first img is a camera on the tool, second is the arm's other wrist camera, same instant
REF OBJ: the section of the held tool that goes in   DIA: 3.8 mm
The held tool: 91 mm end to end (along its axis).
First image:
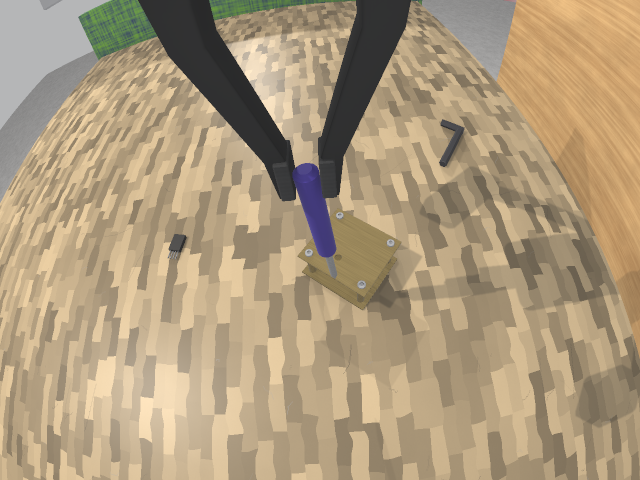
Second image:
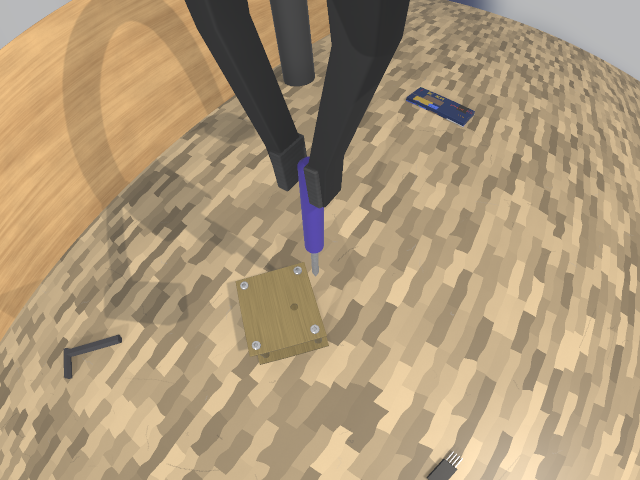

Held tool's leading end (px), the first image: (335, 278)
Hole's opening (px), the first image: (338, 257)
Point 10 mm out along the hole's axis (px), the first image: (337, 249)
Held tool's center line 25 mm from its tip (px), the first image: (329, 258)
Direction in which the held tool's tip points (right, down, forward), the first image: [0.15, 0.50, 0.85]
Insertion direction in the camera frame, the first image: [0.08, 0.53, 0.85]
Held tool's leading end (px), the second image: (315, 276)
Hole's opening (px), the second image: (294, 306)
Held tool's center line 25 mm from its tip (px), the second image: (314, 255)
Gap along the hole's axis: 11.4 mm
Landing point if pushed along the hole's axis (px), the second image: (317, 284)
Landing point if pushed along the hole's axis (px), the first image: (335, 286)
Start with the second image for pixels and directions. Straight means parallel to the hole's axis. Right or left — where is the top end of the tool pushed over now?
It is pushed over to the right.
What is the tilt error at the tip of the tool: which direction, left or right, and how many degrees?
Left, 3.5°
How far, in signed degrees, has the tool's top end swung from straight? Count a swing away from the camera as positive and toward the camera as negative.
-2.4°
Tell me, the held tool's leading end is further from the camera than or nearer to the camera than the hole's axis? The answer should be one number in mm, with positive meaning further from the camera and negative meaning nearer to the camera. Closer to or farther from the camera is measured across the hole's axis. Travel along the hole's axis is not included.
10.0
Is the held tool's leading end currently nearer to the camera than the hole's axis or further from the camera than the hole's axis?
Further
